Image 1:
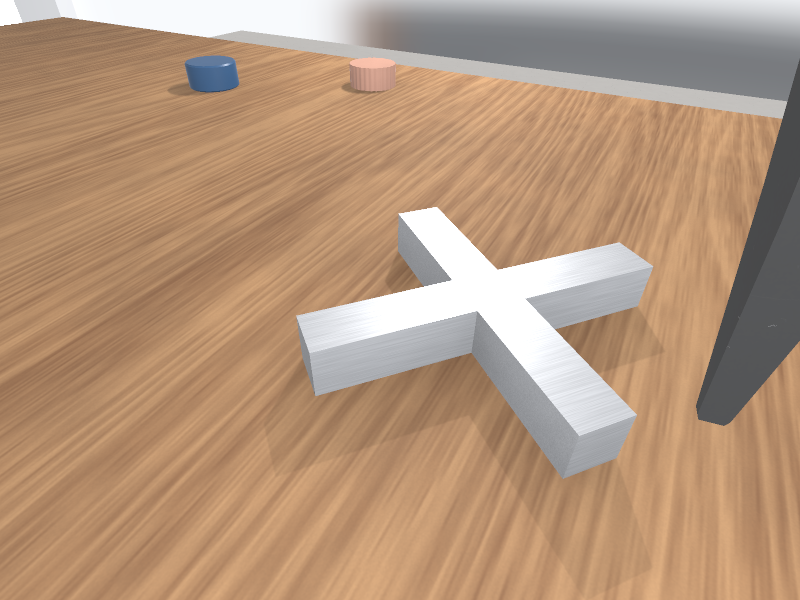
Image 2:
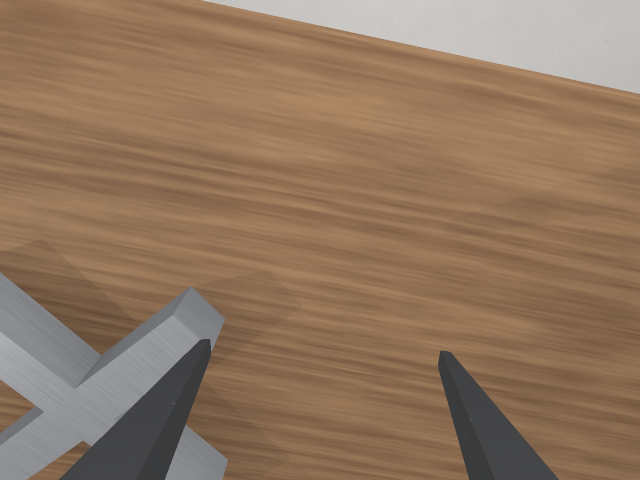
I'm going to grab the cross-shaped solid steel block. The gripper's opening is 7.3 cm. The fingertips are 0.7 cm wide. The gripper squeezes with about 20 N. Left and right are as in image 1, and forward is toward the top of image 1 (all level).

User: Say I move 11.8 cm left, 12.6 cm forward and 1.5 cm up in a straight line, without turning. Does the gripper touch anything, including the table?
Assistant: No
